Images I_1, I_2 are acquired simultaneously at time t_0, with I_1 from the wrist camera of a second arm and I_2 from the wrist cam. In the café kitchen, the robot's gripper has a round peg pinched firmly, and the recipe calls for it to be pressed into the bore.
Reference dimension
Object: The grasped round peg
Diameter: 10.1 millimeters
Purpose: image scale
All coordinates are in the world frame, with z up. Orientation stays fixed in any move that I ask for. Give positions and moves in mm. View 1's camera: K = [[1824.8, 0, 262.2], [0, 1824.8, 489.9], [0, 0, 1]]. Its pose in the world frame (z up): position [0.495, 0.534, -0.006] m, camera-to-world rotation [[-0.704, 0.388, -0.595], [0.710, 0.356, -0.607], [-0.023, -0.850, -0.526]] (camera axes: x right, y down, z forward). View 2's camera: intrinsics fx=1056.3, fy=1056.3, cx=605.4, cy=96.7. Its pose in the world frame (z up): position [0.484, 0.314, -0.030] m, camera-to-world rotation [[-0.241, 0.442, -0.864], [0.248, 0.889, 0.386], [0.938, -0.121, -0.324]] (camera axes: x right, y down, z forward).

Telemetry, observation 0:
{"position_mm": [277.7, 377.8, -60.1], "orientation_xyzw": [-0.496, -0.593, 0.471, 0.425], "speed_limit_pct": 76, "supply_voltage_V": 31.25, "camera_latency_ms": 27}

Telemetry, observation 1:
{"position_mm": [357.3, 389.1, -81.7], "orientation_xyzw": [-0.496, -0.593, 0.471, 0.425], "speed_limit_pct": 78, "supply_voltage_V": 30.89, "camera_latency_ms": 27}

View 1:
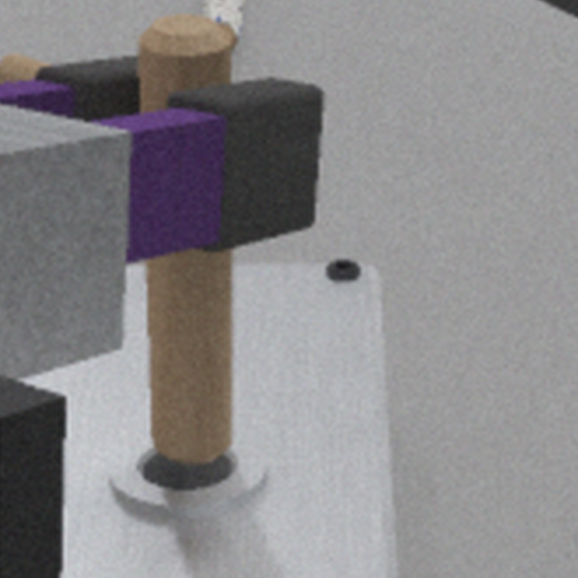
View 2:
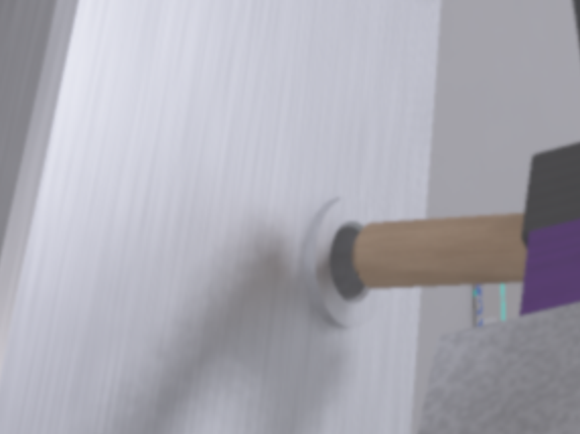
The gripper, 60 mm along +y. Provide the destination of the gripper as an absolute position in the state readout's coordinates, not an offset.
[357.3, 449.1, -81.7]
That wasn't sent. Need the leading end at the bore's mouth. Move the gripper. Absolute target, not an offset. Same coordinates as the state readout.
[358.4, 389.3, -83.1]
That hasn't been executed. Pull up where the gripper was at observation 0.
[277.7, 377.8, -60.1]
